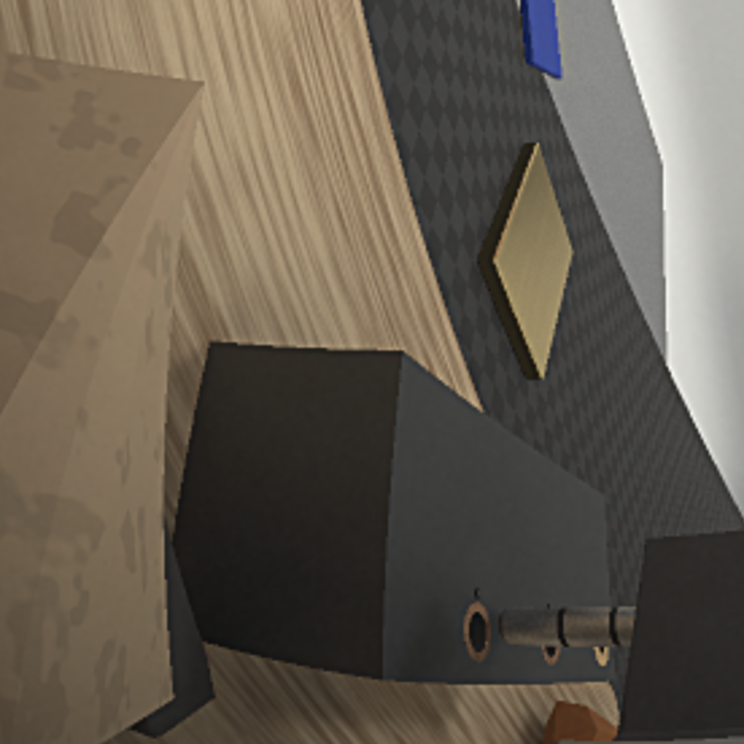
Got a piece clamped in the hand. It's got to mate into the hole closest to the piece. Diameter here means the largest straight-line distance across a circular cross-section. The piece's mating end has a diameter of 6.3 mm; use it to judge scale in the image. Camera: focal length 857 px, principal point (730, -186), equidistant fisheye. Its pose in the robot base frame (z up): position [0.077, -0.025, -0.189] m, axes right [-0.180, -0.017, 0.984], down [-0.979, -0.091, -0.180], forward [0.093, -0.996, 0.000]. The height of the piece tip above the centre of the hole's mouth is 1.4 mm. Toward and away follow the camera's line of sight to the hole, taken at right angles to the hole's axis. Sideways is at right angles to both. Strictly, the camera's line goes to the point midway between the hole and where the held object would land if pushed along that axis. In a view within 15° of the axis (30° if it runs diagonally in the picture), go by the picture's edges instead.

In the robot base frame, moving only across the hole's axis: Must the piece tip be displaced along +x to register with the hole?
yes
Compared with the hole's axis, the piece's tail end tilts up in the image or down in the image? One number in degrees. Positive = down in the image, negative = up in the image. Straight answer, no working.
0
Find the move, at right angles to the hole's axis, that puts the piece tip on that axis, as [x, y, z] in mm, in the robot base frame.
[3.9, 5.2, 0.0]
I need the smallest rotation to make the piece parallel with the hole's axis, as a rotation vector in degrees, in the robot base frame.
[0, 0, 0]
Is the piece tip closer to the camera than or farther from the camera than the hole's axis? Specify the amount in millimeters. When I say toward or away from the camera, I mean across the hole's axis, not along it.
farther, 6.4 mm
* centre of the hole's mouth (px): (477, 631)
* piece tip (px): (504, 625)
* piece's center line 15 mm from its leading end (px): (604, 626)
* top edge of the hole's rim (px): (477, 611)
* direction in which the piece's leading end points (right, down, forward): [-0.98, 0.18, 0.00]
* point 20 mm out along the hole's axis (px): (618, 635)
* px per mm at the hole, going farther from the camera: 2.8
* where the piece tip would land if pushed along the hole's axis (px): (494, 624)
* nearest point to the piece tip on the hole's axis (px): (487, 632)
